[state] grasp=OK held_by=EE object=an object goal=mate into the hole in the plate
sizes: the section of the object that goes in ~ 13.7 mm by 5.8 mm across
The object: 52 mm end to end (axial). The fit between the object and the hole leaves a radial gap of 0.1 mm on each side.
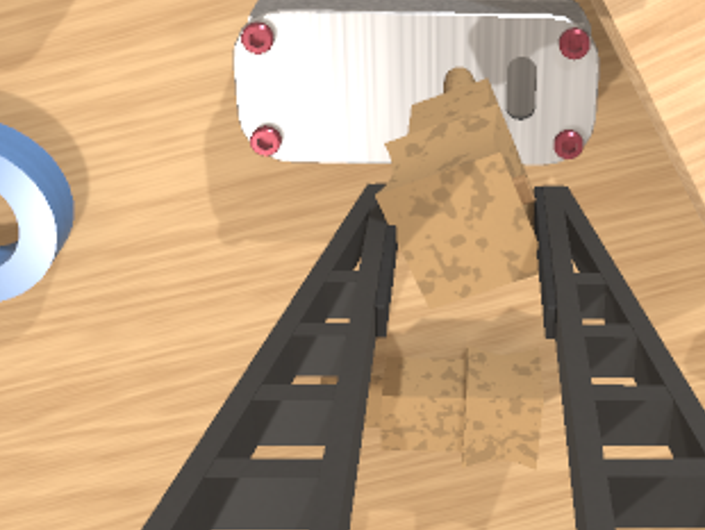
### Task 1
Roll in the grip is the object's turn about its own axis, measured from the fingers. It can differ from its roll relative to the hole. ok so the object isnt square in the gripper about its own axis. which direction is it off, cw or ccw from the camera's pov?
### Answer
ccw

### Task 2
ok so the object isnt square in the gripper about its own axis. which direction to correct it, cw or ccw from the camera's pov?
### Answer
cw

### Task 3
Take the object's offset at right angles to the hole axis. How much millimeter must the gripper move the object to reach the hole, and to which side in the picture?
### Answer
10.9 mm to the right

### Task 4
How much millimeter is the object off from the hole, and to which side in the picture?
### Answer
10.9 mm to the left

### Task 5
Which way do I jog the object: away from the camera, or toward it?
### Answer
away

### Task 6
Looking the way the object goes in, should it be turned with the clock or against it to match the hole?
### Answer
With it
